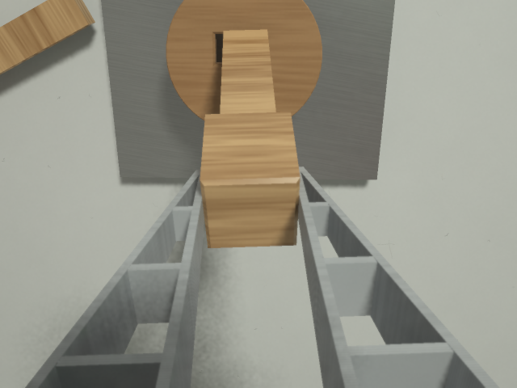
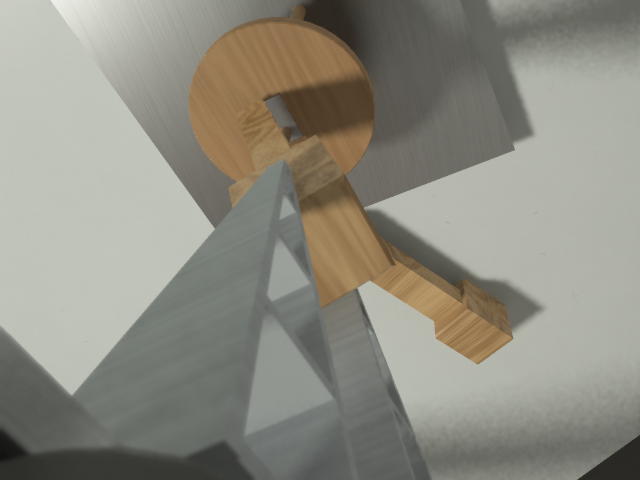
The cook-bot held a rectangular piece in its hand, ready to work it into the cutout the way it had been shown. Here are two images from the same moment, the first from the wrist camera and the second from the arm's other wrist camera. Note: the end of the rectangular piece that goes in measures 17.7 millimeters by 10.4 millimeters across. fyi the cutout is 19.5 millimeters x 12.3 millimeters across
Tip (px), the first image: [245, 42]
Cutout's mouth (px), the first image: [238, 49]
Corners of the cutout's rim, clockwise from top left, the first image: [214, 34], [261, 34], [261, 64], [215, 64]
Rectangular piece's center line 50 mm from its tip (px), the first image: [247, 108]
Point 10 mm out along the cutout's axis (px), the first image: [236, 52]
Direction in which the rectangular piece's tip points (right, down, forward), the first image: [-0.03, -0.67, 0.75]
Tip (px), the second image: [262, 127]
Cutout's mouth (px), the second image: [277, 125]
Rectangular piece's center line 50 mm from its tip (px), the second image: [283, 172]
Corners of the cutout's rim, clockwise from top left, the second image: [248, 109], [278, 95], [304, 141], [275, 154]
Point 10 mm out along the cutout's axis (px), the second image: [273, 138]
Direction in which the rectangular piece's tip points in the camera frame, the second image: [-0.20, -0.41, 0.89]
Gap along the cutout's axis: 4.5 mm
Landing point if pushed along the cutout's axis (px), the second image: [263, 121]
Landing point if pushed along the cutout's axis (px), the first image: [246, 40]

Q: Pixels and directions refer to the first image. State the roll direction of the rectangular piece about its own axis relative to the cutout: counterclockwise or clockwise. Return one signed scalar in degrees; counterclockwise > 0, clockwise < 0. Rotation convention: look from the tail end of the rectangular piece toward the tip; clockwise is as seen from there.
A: 1

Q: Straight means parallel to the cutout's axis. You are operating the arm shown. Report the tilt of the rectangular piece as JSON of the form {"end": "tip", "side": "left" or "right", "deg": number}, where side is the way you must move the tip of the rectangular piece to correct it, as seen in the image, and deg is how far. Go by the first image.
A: {"end": "tip", "side": "right", "deg": 3}

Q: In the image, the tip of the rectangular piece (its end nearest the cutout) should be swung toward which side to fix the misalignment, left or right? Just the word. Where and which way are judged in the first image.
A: right

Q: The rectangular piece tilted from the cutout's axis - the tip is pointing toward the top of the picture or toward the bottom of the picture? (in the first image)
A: Up

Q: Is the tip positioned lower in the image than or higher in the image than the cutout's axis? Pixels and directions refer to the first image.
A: Higher

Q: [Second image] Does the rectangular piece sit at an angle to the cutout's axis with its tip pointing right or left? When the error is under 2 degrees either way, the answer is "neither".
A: Left

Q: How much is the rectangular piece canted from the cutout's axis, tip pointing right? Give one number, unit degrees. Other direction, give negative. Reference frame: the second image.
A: -11

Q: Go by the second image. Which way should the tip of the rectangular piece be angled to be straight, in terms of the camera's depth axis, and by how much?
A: Toward the camera, 15°
